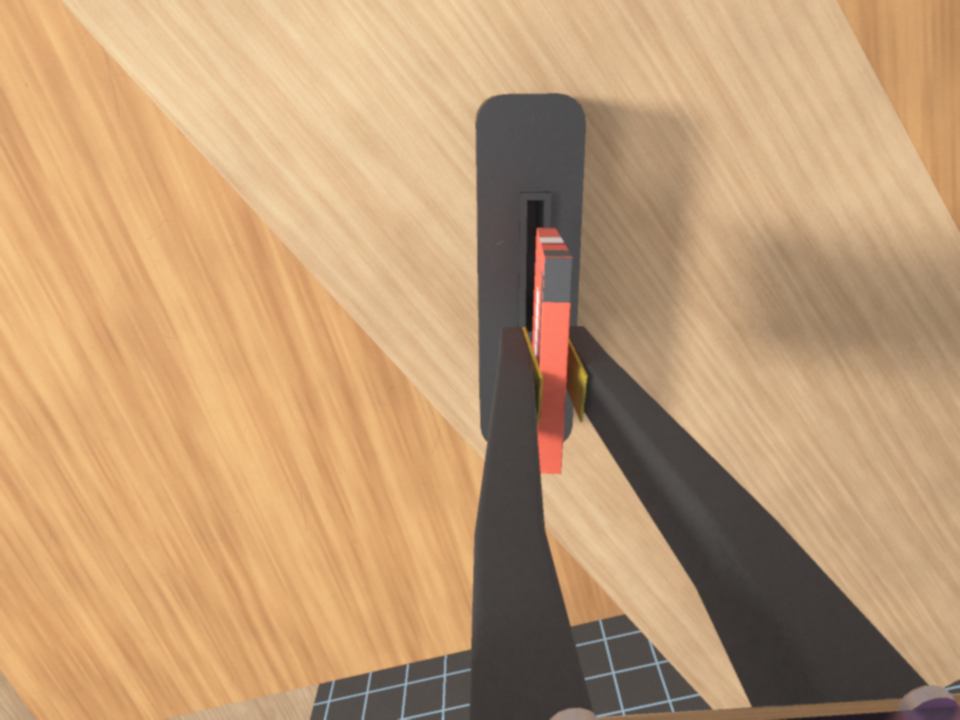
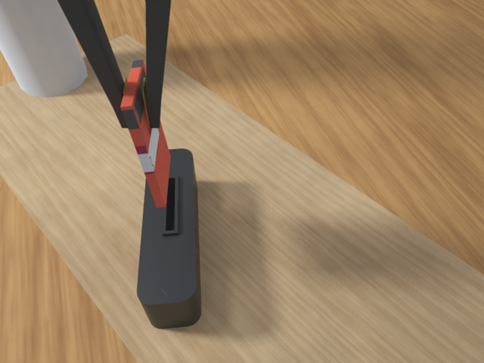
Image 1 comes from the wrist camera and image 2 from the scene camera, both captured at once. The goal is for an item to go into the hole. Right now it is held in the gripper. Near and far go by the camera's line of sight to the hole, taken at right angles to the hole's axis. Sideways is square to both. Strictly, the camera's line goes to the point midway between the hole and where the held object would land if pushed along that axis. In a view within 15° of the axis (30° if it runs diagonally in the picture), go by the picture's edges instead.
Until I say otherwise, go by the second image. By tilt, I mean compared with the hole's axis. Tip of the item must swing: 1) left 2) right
1
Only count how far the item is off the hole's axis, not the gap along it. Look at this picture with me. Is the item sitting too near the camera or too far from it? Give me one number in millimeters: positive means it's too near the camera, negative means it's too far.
+5 mm
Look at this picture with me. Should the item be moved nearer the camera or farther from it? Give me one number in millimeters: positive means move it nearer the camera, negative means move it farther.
-5 mm
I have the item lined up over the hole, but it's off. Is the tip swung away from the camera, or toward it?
Toward the camera.
